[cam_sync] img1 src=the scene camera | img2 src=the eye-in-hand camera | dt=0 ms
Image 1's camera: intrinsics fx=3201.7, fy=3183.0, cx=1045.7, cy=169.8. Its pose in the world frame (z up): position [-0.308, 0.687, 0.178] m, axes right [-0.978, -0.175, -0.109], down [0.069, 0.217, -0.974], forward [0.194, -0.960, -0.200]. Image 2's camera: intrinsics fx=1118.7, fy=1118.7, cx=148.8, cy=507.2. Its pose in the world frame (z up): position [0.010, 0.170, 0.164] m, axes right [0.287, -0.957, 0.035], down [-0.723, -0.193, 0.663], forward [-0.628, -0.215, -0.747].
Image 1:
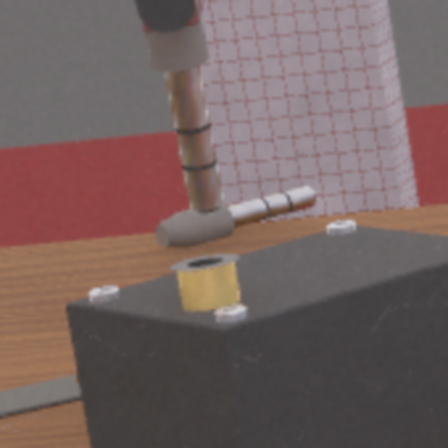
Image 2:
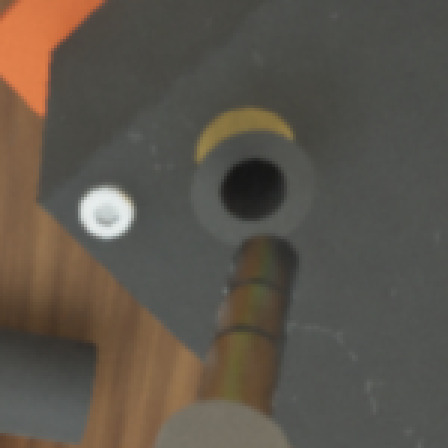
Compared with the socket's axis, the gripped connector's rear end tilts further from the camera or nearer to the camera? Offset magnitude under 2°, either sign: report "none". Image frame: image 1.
Nearer
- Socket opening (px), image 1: (205, 262)
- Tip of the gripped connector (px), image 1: (208, 208)
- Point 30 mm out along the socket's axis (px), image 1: (179, 107)
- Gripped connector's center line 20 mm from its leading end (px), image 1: (189, 110)
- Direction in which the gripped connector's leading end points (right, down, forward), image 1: [0.06, 0.91, 0.41]
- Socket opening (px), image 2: (253, 190)
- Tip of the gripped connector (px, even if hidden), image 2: (267, 258)
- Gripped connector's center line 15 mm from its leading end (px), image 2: (247, 346)
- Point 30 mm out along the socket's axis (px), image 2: (291, 355)
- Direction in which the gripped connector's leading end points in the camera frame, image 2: [0.19, -0.67, 0.72]
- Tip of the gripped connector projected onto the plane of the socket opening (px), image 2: (255, 209)
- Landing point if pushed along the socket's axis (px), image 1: (216, 260)

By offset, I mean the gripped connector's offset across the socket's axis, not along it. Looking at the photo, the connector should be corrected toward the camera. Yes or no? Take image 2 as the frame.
Yes

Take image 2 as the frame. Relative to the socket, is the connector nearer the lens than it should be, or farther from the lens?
Farther
